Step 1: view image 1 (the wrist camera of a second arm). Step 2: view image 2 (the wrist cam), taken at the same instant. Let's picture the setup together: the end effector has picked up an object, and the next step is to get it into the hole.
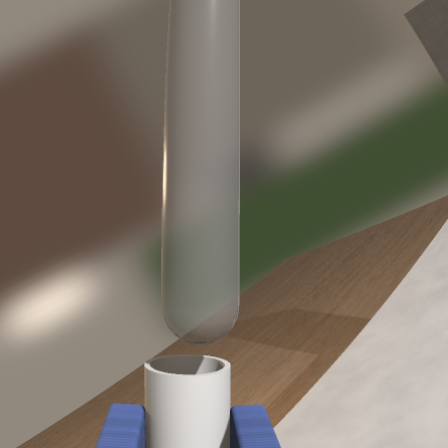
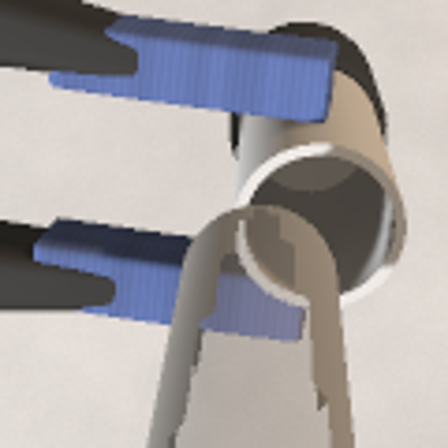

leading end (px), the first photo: [200, 342]
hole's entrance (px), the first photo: [187, 364]
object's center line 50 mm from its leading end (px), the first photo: [202, 125]
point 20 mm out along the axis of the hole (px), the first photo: [187, 284]
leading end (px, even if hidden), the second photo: [260, 260]
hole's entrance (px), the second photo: [319, 227]
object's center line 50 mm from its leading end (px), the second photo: [253, 409]
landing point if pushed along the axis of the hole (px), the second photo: [260, 244]
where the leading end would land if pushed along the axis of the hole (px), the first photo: [200, 372]

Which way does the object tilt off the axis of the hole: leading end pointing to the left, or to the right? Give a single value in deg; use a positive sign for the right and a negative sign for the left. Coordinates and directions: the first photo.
+0.2

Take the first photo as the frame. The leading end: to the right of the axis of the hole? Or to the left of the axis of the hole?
right

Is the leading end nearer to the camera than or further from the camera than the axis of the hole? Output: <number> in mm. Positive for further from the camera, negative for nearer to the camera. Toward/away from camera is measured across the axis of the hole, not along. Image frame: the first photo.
-6.9
